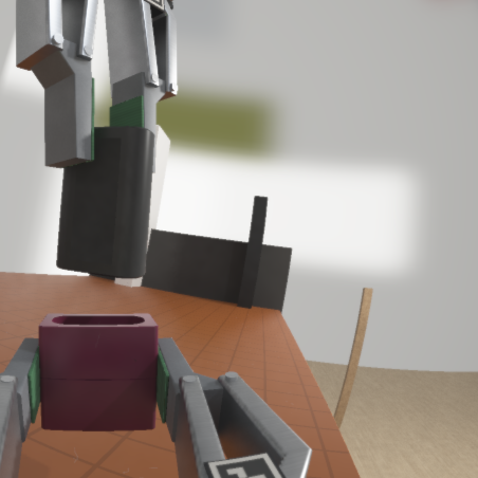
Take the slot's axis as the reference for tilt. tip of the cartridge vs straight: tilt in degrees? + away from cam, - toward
+4°

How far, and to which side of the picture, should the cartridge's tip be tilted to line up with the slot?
4° to the right
